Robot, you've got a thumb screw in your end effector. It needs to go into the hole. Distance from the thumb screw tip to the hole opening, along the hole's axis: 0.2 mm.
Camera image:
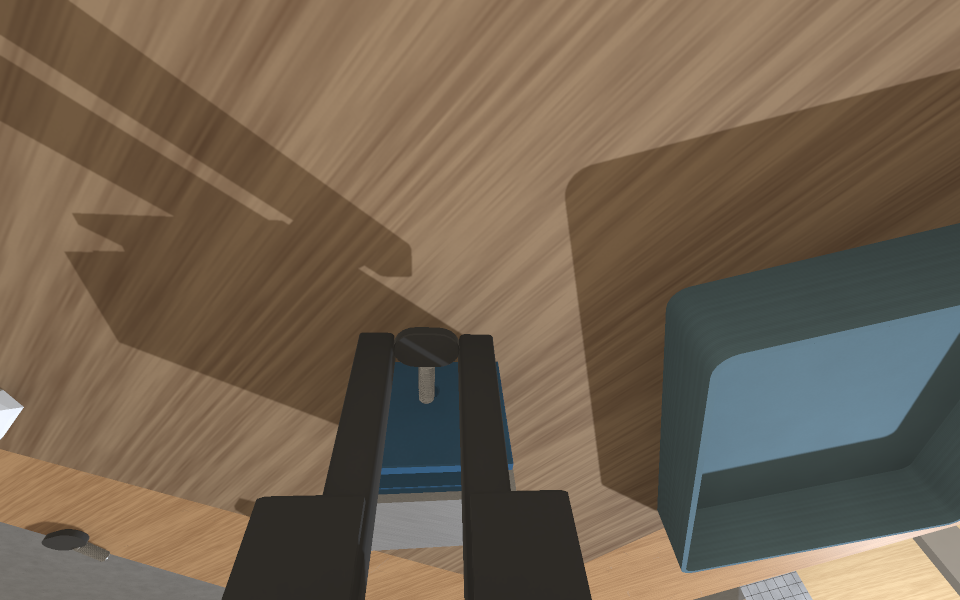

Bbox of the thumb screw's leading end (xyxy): [419, 392, 434, 403]
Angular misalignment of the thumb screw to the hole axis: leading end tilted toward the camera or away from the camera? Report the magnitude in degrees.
1° toward
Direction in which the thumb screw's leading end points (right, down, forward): [-0.09, 0.79, 0.61]
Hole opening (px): (429, 390)
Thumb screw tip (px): (426, 398)
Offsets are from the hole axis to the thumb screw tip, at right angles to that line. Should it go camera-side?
No.
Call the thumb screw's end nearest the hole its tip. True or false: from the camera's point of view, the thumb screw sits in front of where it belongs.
True
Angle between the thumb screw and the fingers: 91°
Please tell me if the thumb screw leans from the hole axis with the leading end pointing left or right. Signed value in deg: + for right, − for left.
0
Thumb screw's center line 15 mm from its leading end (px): (426, 364)
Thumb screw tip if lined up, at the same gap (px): (429, 390)
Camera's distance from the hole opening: 14.5 cm
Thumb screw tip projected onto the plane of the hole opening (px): (426, 398)
